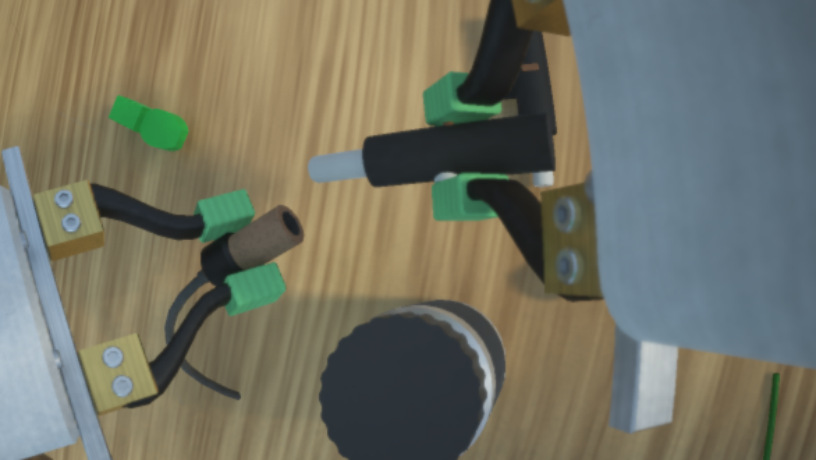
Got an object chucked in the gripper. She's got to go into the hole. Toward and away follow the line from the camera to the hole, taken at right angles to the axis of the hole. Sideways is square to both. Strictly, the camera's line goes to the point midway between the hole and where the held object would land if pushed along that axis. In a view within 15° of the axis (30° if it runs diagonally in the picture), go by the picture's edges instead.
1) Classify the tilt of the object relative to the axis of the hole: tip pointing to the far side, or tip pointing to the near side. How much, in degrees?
Far side, 11°

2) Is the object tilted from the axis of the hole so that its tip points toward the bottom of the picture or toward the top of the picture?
Up

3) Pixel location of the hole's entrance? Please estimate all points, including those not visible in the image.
(291, 223)

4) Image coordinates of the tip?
(313, 170)

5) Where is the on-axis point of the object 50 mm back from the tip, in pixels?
(493, 147)

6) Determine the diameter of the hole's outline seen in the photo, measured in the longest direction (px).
27 px

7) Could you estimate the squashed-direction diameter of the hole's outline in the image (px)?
11 px

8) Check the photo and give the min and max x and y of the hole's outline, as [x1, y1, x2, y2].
[282, 211, 299, 235]

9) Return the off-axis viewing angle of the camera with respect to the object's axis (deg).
61°

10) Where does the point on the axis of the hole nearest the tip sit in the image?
(331, 198)

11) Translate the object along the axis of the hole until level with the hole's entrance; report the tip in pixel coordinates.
(274, 195)
